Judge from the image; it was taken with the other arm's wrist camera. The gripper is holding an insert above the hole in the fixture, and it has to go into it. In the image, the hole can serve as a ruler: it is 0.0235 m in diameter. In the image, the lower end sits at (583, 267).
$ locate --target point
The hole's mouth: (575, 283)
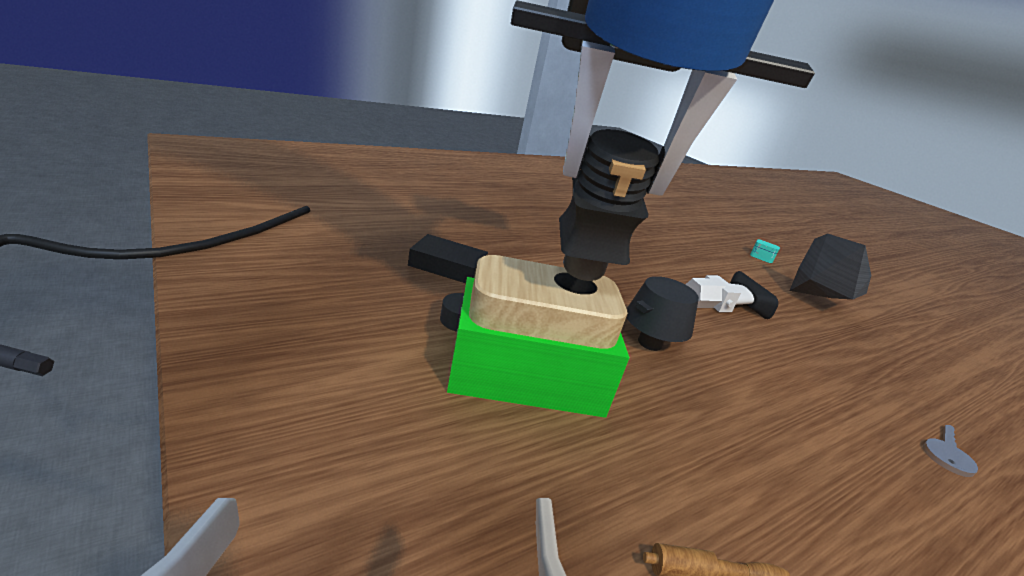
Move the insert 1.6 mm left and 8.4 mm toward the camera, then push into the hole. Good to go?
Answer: Not yet. That move goes the wrong way. Swing the insert's top 12° away from the camera, pivoting on its lower end. Shift the insert 1.6 mm left and 8.4 mm away from the camera. Then push it straight in.
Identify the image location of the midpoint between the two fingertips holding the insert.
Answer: (612, 182)
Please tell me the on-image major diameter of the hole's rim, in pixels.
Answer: 45 px
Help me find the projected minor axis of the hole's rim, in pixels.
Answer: 19 px
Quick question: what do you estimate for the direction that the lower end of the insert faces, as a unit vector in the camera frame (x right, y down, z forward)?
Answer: [-0.17, 0.74, 0.65]
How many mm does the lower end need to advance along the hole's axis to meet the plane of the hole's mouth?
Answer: 13.2 mm
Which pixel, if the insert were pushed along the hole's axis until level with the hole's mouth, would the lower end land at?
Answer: (576, 290)
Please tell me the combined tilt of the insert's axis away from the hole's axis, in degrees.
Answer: 12°
